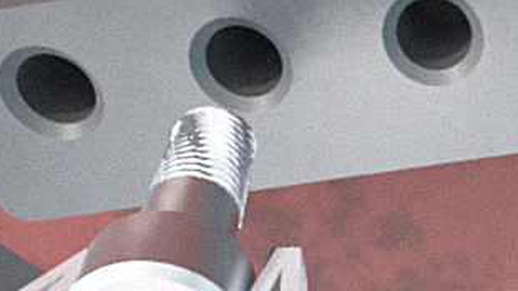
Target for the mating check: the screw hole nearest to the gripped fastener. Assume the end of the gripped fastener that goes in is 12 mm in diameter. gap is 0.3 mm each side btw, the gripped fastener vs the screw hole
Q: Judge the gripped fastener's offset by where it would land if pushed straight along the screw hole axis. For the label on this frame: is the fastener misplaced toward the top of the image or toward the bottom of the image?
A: Bottom
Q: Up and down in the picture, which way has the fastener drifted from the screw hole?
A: Down
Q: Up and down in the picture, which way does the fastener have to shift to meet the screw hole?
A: Up
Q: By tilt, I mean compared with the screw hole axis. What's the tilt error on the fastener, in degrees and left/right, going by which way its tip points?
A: 8° left
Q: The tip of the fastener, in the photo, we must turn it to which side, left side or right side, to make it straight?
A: right
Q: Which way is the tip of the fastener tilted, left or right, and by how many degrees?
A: Left, 8 degrees
